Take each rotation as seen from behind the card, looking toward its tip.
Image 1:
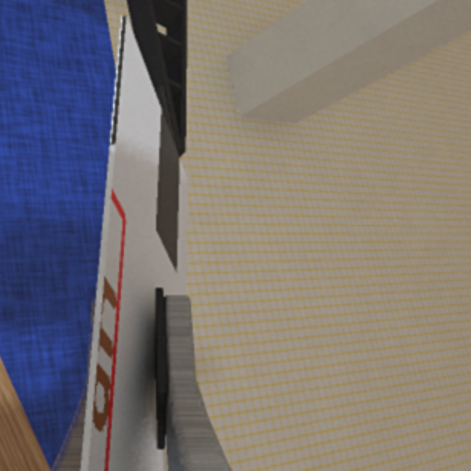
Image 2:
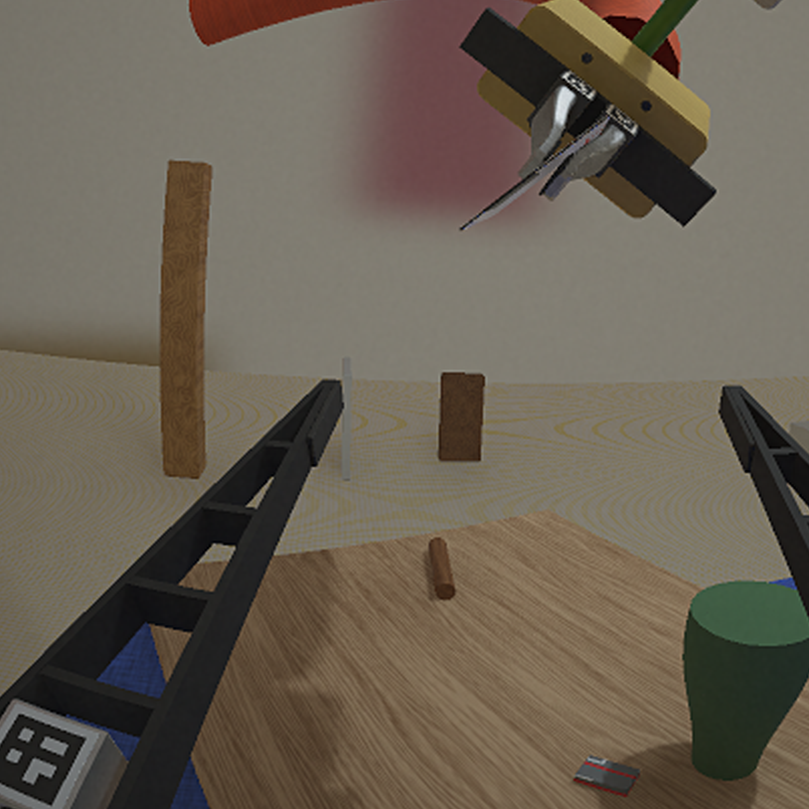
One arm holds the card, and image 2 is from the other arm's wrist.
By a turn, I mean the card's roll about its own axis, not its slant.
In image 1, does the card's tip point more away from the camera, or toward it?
away
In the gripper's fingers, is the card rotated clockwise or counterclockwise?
counterclockwise
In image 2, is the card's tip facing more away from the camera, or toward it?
toward
